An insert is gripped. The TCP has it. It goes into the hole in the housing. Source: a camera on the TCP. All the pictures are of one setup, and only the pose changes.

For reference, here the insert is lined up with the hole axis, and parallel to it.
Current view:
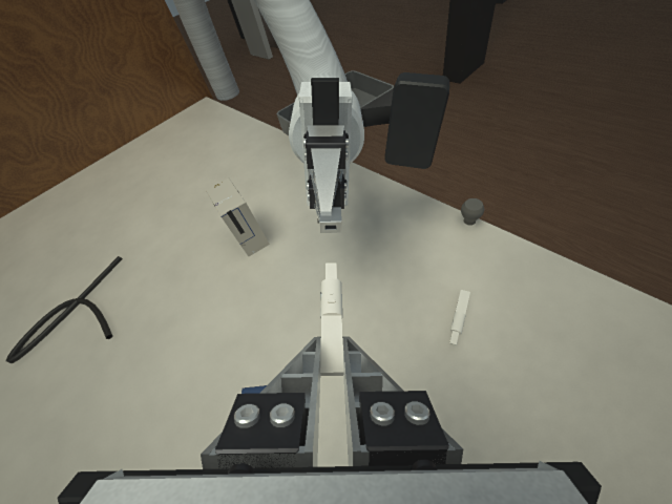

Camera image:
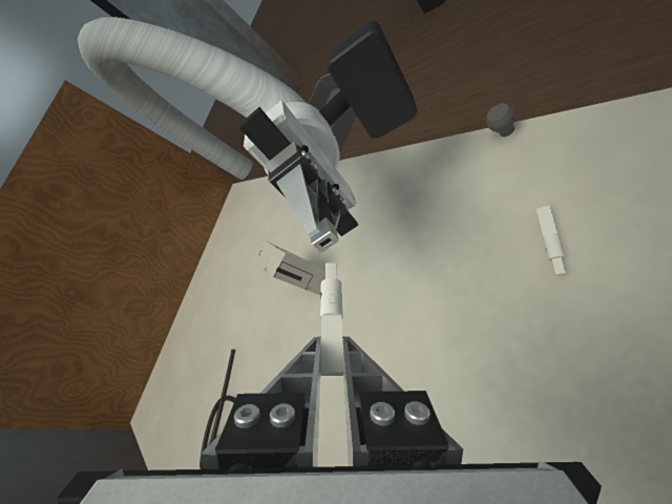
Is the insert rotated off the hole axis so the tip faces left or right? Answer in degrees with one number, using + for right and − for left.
+10.0

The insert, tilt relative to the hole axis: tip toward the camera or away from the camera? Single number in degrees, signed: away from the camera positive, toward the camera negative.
-3.5
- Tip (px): (331, 264)

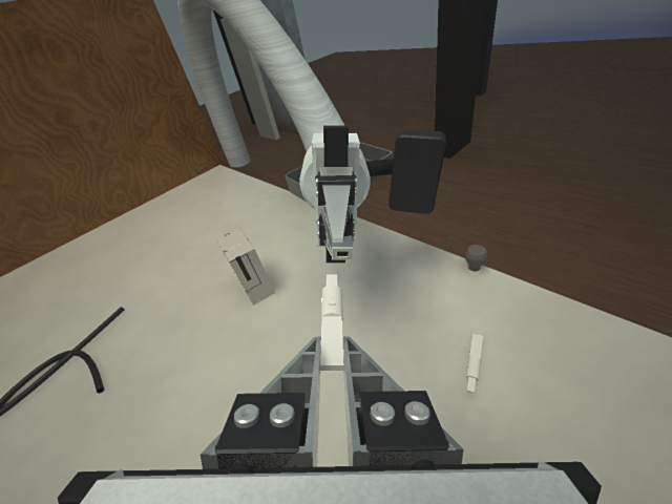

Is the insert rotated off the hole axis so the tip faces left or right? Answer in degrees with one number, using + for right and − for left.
+0.4

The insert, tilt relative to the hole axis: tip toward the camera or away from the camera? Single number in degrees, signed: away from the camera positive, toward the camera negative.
0.0
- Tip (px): (331, 276)
